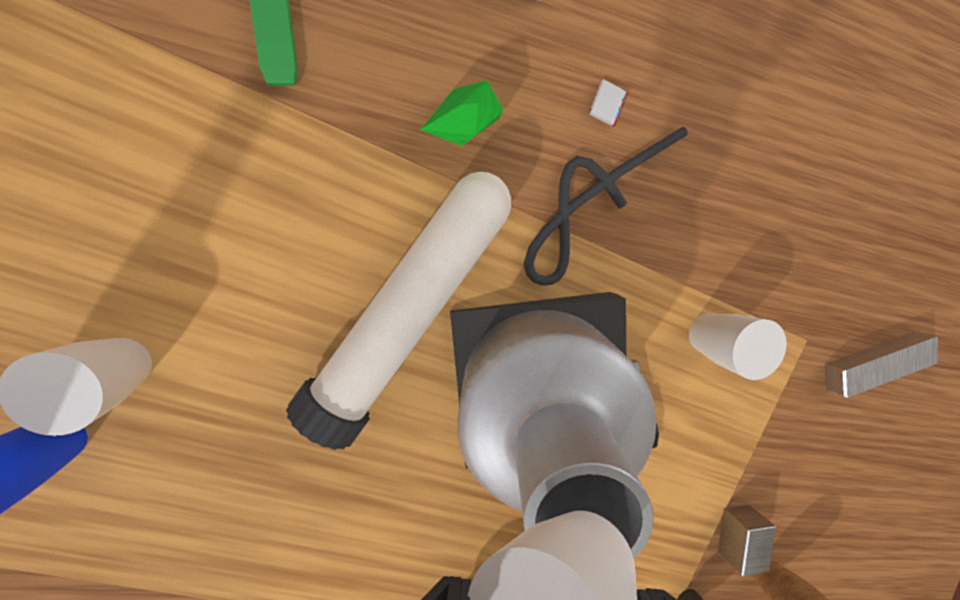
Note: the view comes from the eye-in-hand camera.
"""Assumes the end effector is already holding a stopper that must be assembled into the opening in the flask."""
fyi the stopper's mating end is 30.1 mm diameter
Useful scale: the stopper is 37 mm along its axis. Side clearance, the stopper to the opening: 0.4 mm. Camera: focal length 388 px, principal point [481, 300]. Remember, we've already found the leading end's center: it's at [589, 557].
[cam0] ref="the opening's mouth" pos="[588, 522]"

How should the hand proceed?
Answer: Swing the stopper's tail end 22 degrees to the right and 28 degrees further from the camera, pivoting on its leading end. Shift the stopper 2.9 mm to the right and 3.3 mm nearer to the camera. Then slide it straight in.
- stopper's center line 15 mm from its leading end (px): [572, 585]
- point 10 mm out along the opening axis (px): [598, 550]
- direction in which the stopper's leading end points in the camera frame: [0.50, 0.14, 0.85]
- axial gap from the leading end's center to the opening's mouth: 8.1 mm
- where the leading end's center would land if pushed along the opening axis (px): [582, 534]
